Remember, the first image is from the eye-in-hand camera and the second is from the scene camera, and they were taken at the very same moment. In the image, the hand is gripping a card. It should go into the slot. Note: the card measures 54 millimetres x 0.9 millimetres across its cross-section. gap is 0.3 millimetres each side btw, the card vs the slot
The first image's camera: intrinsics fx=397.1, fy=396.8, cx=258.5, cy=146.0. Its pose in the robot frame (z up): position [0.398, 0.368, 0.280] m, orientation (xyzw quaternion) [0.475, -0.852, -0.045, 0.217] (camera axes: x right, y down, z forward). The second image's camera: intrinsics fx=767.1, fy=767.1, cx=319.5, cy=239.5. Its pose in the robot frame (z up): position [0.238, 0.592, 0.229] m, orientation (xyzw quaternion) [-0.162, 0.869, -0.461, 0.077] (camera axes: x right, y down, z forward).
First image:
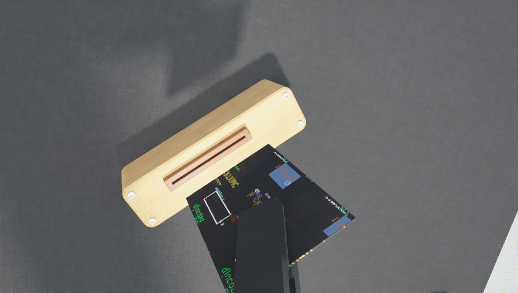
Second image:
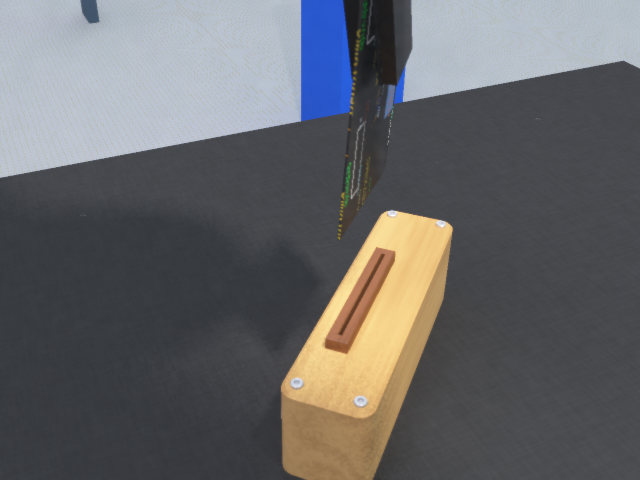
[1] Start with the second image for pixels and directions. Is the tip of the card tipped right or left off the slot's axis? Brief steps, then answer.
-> Tip at (363, 202)
30 mm back along its center line: (371, 128)
If it were straight, that would be at (367, 128)
The difference has a component of 4.5 px right
At about 2.91 px/mm, that's 4.5 / 2.91 = 1.5 mm
Its rear end leans asin(1.5 / 30) = 3° that way, so its tip points left
Final answer: left
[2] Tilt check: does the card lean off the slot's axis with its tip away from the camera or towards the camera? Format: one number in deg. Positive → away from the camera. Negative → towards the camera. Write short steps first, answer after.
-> Tip at (363, 202)
30 mm back along its center line: (371, 128)
If it were straight, that would be at (367, 128)
The difference has a component of 0.5 px towards the camera
At about 1.28 px/mm, that's 0.5 / 1.28 = 0.4 mm
Its rear end leans asin(0.4 / 30) = 1° that way, so its tip points away from the camera
Final answer: 1
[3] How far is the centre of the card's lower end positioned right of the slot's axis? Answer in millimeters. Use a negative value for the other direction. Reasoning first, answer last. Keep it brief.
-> Tip at (363, 202), slot at (363, 290)
Gap along the axis ≈ 36.5 mm
Pushed straight in, it lands at (358, 281)
Its miss has a component of 4.9 px left
Scale that way ≈ 2.57 px/mm
Offset = 4.9 / 2.57 = 1.9 mm
Final answer: -1.9
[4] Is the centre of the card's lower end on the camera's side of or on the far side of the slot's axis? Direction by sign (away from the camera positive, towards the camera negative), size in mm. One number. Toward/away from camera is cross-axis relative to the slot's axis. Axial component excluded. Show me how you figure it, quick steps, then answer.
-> The second image: tip at (363, 202), slot at (363, 290)
The first image: tip at (228, 170), slot at (209, 159)
Let g be the gap along the axis, d the offset away from the second image's camera, and s the offset to the right in the second image
s ≈ -1.9 mm
In the second image it looks 32.3 mm out along the axis: 0.79 g + 0.61 d = 32.3
In the first image it looks 5.0 mm across the axis (right is positive): 0.97 d + 0.26 s = 5.0
Solving: g = 36.5 mm, d = 5.7 mm
Final answer: 5.7
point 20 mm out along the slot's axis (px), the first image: (216, 170)
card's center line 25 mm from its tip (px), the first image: (242, 189)
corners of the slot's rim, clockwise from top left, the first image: (172, 182), (243, 136), (244, 138), (174, 183)
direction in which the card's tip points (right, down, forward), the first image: [-0.35, -0.32, 0.88]
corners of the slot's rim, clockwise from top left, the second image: (381, 253), (384, 254), (342, 333), (338, 332)
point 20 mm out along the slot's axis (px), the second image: (365, 248)
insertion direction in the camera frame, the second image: [-0.01, 0.83, 0.56]
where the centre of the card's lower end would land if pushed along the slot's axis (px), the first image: (213, 151)
